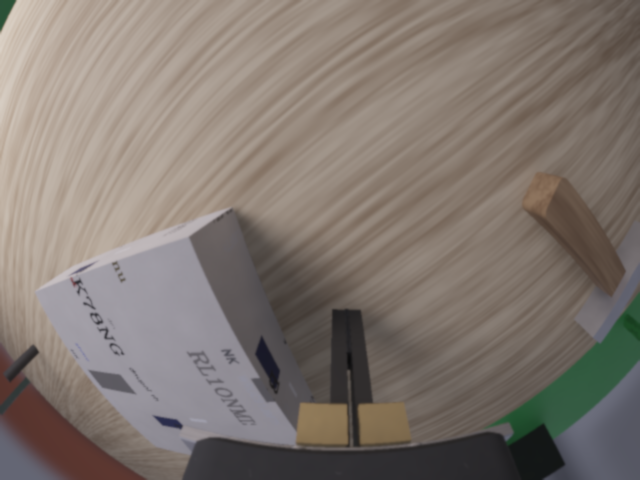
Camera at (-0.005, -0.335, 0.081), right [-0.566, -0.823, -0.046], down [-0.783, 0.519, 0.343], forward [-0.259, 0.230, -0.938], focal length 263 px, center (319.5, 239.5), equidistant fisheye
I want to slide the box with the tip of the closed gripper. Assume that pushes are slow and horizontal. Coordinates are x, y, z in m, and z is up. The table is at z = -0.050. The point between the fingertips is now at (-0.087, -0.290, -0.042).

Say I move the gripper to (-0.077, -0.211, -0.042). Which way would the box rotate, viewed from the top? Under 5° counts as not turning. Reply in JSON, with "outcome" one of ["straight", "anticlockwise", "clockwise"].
{"outcome": "straight"}

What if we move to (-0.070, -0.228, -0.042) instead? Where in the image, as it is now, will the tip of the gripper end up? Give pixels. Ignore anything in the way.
(249, 338)
